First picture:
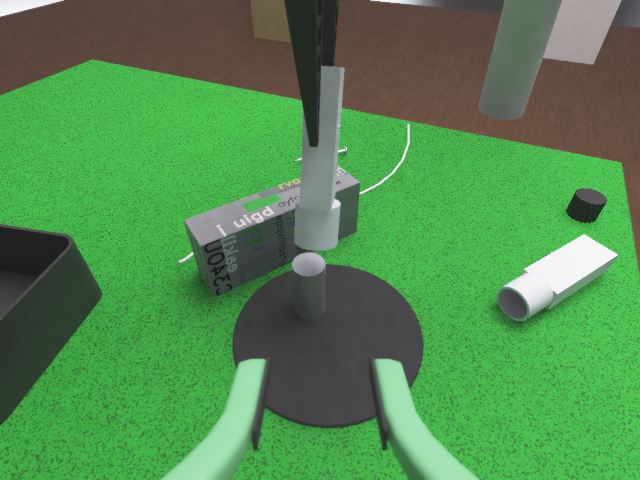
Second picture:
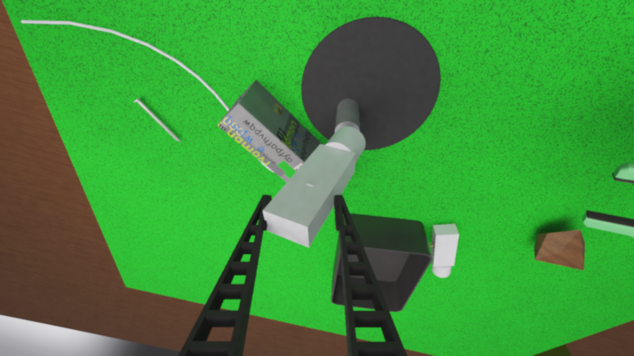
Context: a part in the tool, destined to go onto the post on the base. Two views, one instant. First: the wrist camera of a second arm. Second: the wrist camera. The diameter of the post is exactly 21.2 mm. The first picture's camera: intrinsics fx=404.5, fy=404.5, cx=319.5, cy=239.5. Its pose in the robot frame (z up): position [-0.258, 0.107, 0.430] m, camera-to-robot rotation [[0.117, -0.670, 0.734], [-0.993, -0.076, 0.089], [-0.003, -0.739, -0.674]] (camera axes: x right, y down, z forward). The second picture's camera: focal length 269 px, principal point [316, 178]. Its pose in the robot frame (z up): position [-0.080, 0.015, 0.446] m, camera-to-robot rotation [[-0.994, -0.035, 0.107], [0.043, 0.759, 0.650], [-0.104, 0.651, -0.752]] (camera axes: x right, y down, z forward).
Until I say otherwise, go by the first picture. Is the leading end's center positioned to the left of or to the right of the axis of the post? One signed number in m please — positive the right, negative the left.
0.0048
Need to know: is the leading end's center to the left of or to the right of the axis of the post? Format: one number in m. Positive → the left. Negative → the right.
-0.0048
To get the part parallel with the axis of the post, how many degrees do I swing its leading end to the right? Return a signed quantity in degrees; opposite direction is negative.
4
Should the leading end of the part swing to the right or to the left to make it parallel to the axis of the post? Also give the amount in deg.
right, 4 degrees
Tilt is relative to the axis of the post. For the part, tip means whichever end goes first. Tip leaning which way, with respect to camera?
Toward the camera.
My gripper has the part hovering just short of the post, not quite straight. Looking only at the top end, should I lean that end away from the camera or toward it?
Toward the camera.
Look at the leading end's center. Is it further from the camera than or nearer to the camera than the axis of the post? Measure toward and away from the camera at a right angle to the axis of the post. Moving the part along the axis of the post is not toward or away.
nearer
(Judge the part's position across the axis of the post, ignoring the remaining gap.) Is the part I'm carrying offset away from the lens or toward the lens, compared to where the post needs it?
It's offset toward the lens.
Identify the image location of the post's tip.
[308, 264]
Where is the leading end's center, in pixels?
[315, 242]
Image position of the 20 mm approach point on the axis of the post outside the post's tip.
[307, 240]
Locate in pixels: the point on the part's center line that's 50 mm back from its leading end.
[320, 158]
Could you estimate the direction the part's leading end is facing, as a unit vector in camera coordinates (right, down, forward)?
[-0.06, 0.92, 0.38]
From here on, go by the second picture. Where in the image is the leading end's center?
[349, 141]
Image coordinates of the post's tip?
[347, 132]
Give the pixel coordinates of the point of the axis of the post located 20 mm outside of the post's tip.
[346, 145]
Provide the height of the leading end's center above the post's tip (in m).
0.0215 m
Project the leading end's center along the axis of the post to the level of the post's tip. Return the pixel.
[350, 127]
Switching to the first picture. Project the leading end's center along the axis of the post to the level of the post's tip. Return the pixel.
[316, 267]
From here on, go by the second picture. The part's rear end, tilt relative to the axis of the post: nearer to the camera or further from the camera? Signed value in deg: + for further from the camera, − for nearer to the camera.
-1
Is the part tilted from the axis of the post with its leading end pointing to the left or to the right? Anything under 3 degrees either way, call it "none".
right
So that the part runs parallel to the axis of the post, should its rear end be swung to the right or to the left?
right
